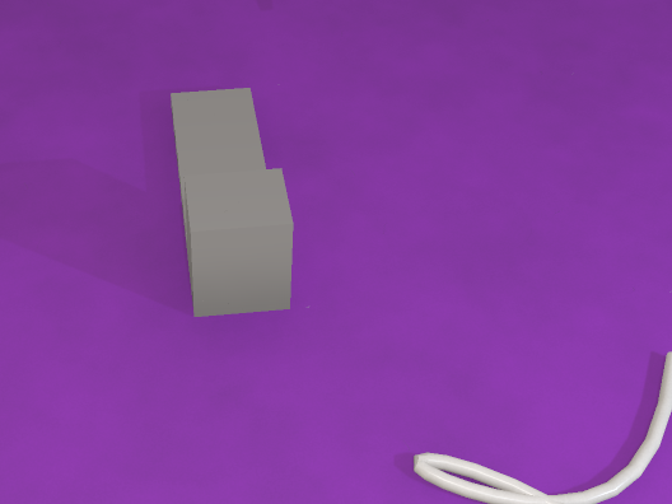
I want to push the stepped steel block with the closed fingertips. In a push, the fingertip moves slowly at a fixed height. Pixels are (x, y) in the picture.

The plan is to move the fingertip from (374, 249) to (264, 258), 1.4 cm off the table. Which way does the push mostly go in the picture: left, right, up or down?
left

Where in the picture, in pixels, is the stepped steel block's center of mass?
(230, 212)

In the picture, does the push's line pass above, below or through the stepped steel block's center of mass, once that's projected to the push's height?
Below it

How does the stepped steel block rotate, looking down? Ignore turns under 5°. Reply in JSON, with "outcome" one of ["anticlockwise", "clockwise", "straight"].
{"outcome": "clockwise"}
